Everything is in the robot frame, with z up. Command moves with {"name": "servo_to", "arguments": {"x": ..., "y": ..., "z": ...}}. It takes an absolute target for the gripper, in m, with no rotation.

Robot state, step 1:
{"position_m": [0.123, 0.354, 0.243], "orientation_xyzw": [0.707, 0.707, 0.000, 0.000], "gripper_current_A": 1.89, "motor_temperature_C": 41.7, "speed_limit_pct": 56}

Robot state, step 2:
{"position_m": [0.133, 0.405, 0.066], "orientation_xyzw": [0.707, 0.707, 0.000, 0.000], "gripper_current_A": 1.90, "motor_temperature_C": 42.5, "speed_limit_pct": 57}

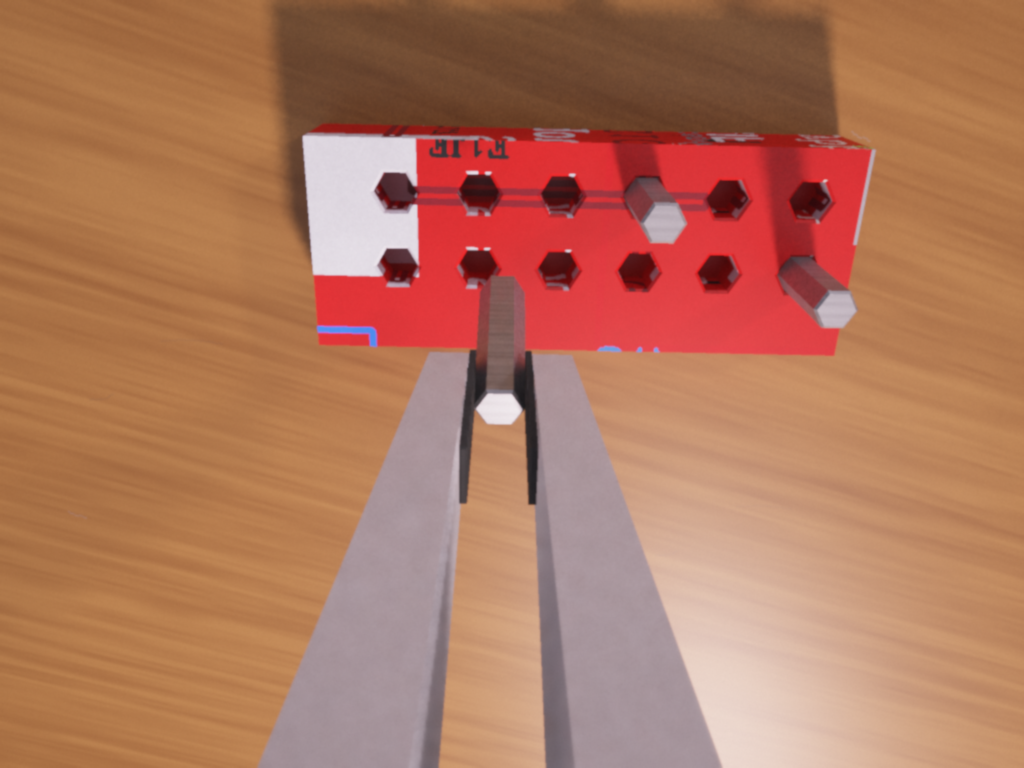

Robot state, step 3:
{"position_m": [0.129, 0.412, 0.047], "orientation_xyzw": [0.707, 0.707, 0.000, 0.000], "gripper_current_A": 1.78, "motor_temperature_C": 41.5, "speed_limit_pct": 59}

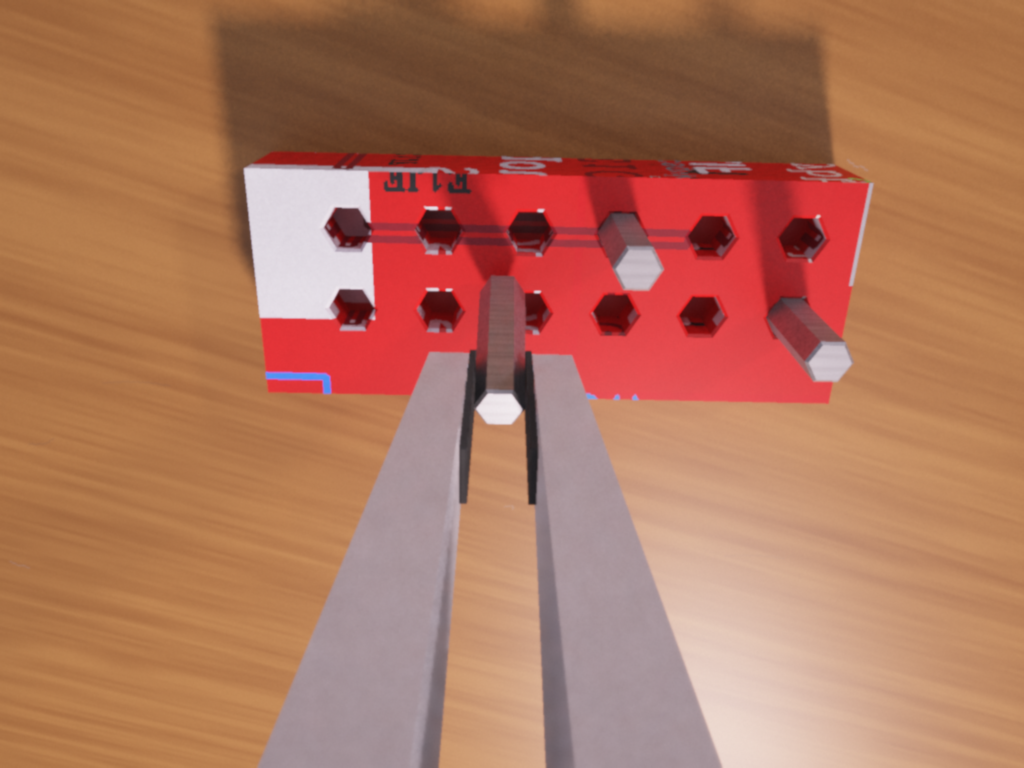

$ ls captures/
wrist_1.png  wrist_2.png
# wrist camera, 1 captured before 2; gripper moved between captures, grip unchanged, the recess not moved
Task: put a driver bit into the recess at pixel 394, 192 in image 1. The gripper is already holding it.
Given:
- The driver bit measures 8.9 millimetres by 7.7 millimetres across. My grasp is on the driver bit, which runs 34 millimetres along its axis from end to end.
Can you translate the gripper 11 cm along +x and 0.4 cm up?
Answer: {"name": "servo_to", "arguments": {"x": 0.239, "y": 0.412, "z": 0.051}}
